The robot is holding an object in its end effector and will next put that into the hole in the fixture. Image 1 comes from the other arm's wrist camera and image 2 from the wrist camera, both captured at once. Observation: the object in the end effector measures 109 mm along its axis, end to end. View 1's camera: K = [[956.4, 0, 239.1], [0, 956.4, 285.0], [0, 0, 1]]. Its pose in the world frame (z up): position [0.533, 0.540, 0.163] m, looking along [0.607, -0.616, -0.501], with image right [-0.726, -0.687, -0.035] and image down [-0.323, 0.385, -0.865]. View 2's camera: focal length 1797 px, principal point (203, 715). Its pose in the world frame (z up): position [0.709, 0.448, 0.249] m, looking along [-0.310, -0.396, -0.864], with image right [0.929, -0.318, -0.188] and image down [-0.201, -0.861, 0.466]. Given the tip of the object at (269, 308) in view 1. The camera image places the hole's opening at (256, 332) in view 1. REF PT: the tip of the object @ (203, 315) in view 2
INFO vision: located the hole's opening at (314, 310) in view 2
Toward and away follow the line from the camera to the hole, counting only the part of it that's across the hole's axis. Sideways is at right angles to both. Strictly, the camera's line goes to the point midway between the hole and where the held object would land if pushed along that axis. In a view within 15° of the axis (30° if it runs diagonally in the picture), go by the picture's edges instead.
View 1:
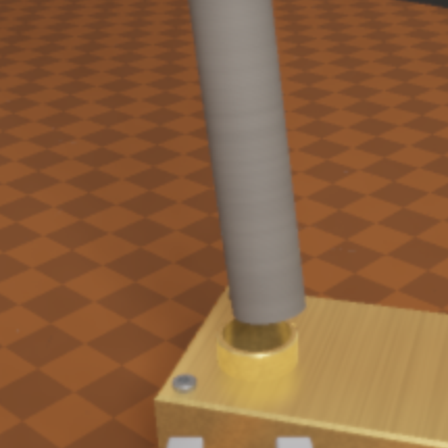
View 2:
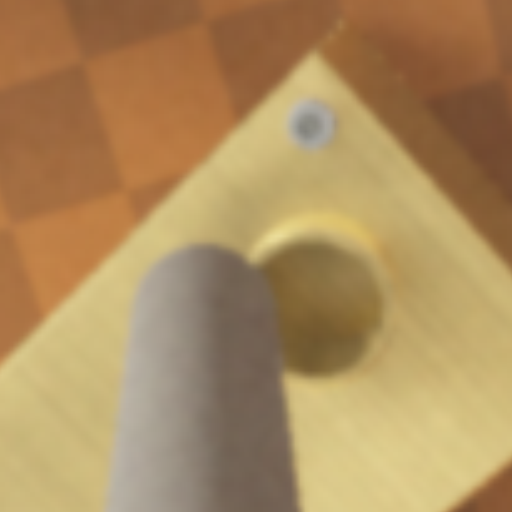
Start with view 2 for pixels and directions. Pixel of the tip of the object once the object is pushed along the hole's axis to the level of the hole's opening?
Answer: (224, 285)
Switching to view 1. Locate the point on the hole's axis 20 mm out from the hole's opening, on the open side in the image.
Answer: (254, 258)
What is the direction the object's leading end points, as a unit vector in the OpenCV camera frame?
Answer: [0.13, 0.93, 0.35]
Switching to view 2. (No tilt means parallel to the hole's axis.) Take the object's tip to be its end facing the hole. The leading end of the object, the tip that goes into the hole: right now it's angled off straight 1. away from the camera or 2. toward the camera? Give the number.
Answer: 1
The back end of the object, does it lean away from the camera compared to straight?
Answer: No
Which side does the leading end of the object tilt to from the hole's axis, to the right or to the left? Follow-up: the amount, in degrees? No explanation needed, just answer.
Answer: Left, 9 deg
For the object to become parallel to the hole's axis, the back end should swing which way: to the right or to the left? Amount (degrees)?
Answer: Left, 9 deg
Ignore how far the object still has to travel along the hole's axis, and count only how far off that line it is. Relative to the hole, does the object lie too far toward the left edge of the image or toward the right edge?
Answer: It lies too far toward the left edge.
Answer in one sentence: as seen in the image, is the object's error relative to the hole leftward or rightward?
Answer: Its error is leftward.
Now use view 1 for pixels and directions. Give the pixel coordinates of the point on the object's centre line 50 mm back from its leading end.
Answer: (240, 82)
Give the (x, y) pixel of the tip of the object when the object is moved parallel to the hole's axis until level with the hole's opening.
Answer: (270, 357)
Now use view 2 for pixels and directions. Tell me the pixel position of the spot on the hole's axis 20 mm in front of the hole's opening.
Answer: (289, 360)
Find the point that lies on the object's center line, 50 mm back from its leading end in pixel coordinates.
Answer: (203, 469)
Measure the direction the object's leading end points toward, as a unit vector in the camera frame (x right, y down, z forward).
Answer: [0.00, -0.47, 0.88]
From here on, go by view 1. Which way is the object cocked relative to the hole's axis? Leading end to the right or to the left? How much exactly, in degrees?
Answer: Right, 5 deg
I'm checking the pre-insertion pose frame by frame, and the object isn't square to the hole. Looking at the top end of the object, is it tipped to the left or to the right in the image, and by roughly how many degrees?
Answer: To the left, about 5°
